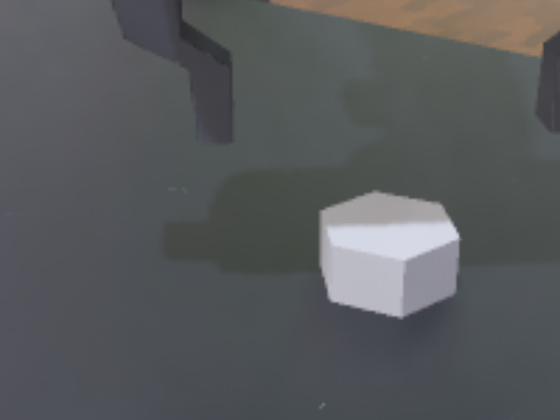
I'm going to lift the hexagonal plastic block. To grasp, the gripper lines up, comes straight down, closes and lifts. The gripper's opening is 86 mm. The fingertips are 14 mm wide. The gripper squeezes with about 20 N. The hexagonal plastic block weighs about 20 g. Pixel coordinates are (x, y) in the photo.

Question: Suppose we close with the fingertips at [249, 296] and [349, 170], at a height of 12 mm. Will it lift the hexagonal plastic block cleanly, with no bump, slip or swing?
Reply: No.
